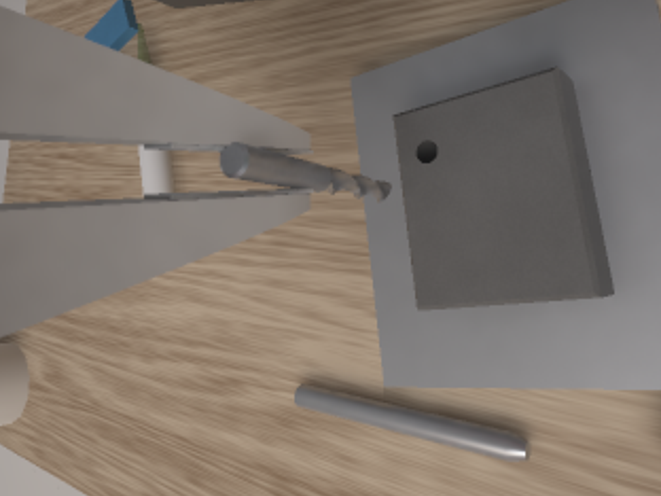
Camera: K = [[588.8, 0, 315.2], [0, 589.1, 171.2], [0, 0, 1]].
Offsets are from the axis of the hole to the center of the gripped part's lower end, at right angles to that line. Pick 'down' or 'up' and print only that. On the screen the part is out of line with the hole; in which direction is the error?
down
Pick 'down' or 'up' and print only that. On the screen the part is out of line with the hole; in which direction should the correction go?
up
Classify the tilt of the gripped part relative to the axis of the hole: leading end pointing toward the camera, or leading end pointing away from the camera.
Away
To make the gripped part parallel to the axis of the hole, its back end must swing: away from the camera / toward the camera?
Away
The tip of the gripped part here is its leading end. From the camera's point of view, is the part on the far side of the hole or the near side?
The near side
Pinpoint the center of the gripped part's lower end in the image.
(384, 192)
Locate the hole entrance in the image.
(426, 151)
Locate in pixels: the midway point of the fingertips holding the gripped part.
(299, 171)
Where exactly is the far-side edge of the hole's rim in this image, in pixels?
(416, 149)
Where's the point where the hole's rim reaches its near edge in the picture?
(437, 154)
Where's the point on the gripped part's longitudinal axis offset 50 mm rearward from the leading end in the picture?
(270, 167)
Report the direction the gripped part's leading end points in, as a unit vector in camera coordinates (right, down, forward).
[0.45, 0.11, 0.89]
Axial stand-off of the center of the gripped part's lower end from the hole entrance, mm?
33 mm
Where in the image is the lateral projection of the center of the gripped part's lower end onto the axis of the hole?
(363, 131)
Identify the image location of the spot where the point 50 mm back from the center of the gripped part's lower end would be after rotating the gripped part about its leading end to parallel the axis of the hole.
(225, 165)
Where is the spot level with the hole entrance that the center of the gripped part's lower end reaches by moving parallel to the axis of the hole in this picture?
(446, 203)
